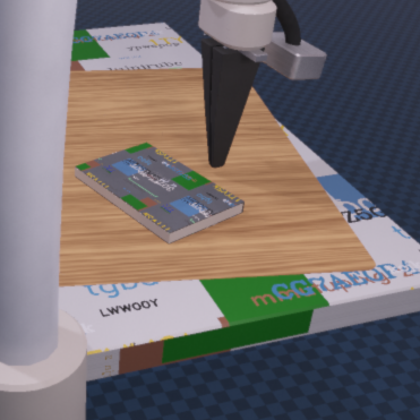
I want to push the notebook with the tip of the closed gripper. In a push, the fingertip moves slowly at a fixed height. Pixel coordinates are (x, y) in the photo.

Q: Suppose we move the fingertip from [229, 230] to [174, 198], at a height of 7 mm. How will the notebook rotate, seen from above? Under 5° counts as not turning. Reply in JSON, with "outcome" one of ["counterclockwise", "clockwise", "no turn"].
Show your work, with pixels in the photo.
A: In the photo, it goes mostly left.
The center of mass is at [156, 188].
The push's line passes through the center of mass.
Pushing left, through the center of mass, slides it with almost no turn.
Answer: {"outcome": "no turn"}
